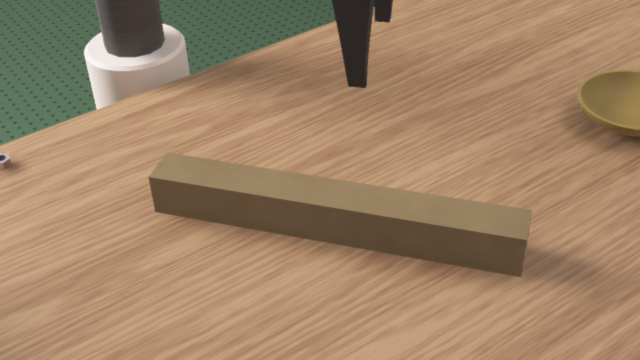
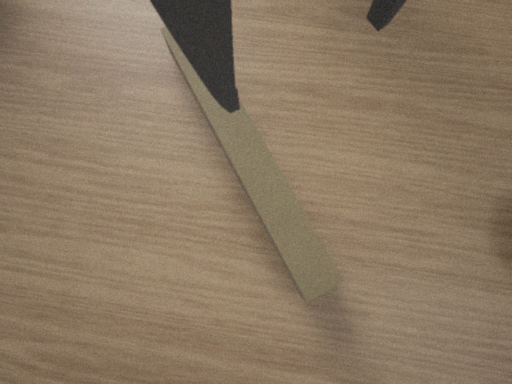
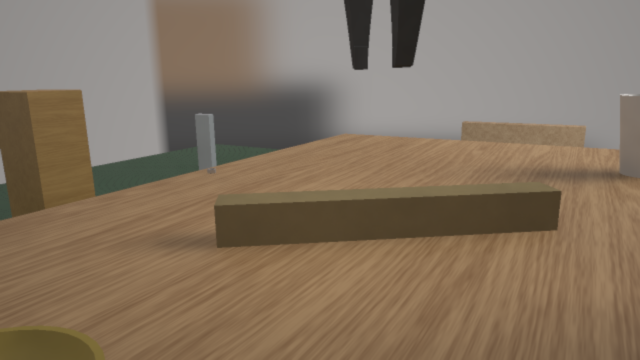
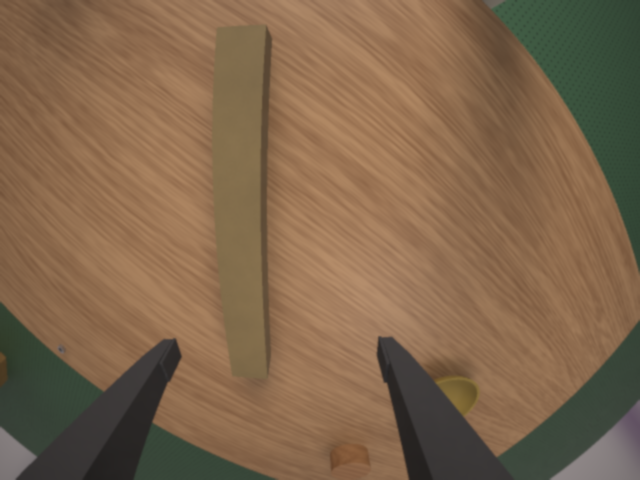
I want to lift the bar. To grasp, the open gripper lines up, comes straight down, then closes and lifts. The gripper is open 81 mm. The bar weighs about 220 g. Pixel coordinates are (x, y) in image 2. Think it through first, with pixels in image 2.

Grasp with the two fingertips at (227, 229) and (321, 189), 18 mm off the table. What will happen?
Way in: clear.
The fingers overlap it by 13 mm from their tips.
Width at the pads: 30 mm
Once gripped, the pads press on it head-on.
Weight: about 220 g
Center of mass: (242, 147), 59 mm horizontally from the middle of where it's gripped
The pads can hold that.
Answer: It's held firmly, and lifts cleanly.
